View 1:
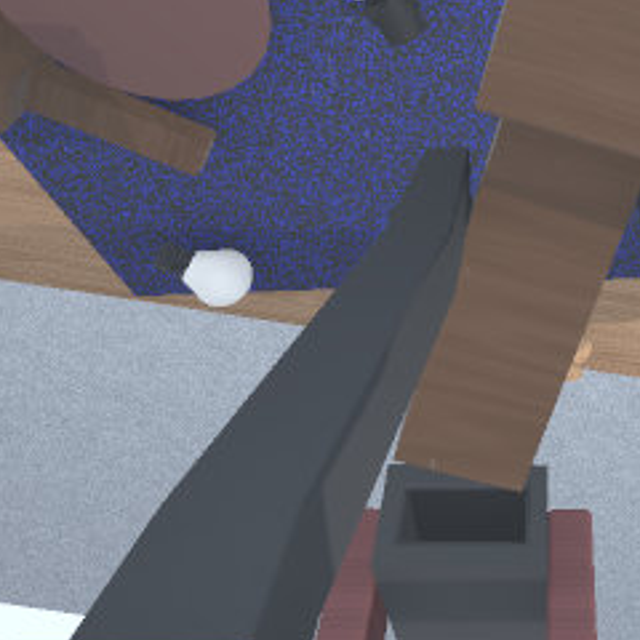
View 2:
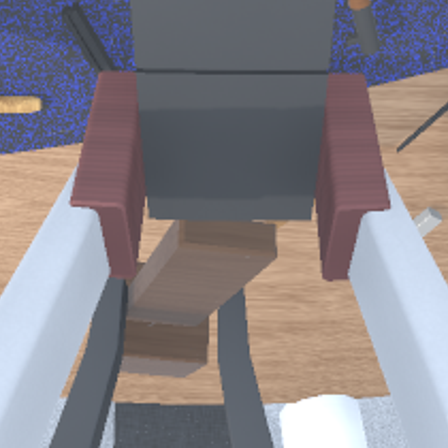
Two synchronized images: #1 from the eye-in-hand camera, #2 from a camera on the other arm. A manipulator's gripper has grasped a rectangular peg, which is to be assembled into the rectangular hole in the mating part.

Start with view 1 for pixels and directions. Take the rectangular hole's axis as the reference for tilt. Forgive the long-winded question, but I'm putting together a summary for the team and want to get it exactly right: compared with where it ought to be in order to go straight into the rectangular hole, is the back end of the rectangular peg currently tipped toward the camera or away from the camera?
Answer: Away
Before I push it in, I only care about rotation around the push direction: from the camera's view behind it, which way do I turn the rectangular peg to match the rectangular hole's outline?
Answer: Counterclockwise
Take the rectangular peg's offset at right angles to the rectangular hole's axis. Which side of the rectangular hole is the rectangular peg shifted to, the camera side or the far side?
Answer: The far side, 2.2 mm.
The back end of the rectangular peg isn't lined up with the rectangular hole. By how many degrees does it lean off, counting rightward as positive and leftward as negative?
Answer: +20.9°
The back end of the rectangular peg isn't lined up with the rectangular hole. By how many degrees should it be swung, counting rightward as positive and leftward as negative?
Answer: -20.9°
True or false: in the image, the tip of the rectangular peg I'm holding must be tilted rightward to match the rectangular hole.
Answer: True
